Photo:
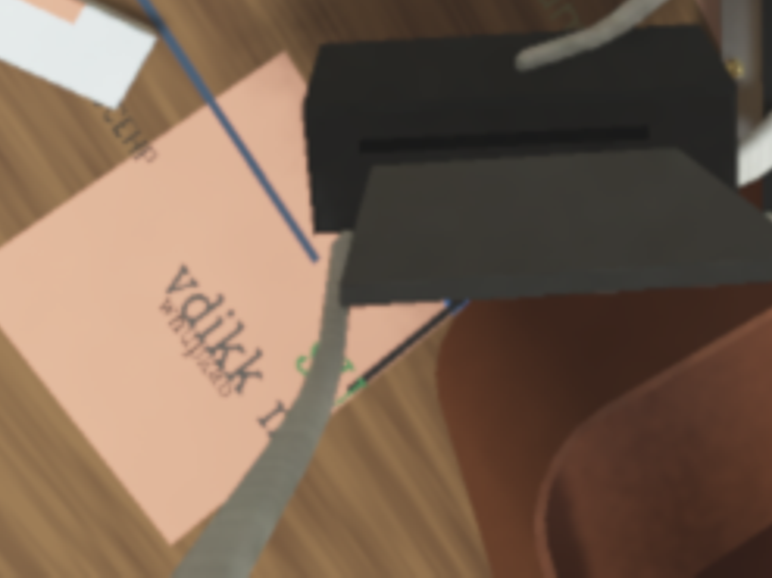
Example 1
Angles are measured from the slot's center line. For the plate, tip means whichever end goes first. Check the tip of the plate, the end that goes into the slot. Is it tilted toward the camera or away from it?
Away from it

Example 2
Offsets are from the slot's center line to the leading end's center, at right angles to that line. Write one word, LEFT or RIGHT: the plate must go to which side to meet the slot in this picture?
LEFT

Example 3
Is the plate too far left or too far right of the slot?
right

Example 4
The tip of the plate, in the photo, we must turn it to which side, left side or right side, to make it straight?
right

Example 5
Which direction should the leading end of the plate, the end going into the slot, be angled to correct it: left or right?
right

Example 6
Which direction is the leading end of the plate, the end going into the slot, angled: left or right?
left
